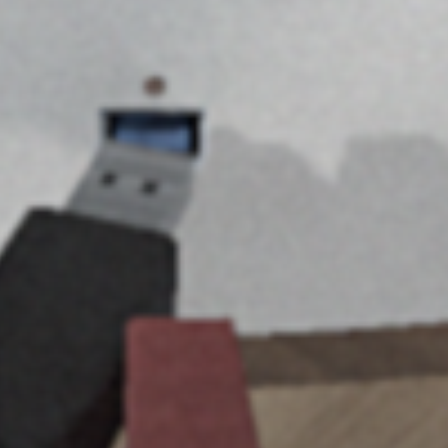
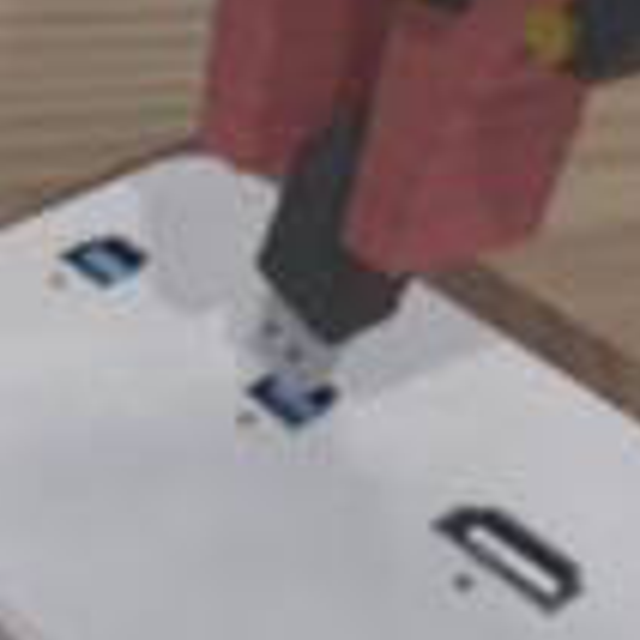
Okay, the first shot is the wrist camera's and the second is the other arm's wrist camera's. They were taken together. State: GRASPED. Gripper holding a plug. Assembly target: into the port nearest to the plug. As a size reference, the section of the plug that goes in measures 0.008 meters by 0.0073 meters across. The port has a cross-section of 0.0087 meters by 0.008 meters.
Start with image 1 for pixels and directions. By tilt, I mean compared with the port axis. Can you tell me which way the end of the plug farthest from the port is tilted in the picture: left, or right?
Left
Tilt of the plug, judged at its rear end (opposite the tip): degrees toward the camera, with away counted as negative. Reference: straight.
2°
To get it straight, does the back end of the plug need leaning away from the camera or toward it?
Away from the camera
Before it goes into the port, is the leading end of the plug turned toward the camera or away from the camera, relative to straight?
away
